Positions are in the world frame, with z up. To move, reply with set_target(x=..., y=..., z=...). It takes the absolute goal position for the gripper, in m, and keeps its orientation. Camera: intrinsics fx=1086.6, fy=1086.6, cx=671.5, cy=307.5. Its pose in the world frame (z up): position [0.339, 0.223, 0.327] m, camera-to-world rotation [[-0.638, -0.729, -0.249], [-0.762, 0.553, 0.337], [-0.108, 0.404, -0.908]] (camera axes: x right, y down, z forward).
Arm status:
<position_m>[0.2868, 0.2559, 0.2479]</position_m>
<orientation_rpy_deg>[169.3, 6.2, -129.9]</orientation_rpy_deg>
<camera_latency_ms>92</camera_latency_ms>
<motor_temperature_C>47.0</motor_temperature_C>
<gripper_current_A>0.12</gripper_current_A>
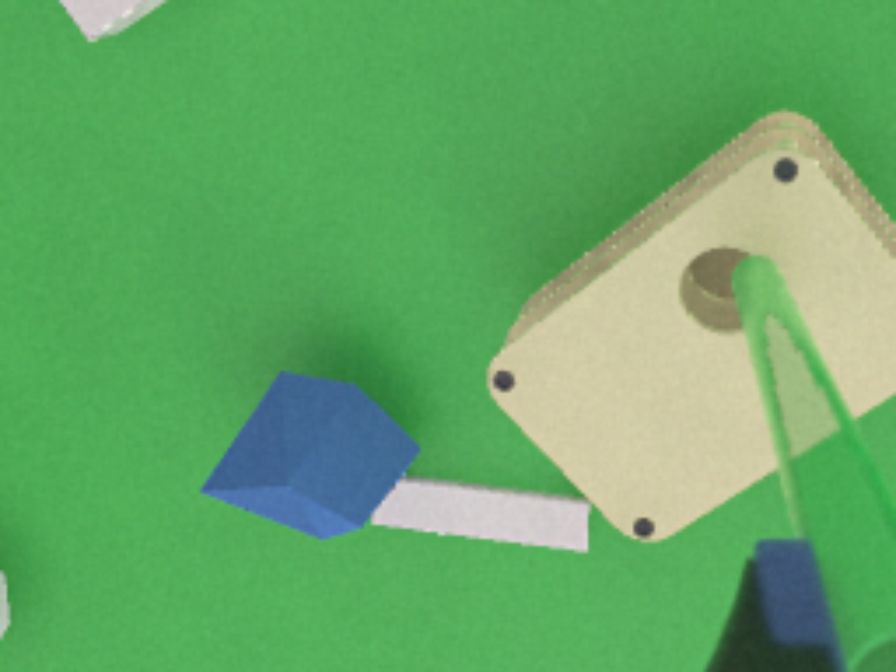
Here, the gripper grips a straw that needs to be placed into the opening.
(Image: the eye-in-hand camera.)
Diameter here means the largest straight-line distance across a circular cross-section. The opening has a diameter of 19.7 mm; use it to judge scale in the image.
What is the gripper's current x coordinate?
0.2868
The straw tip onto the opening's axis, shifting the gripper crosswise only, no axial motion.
set_target(x=0.2883, y=0.2629, z=0.2479)
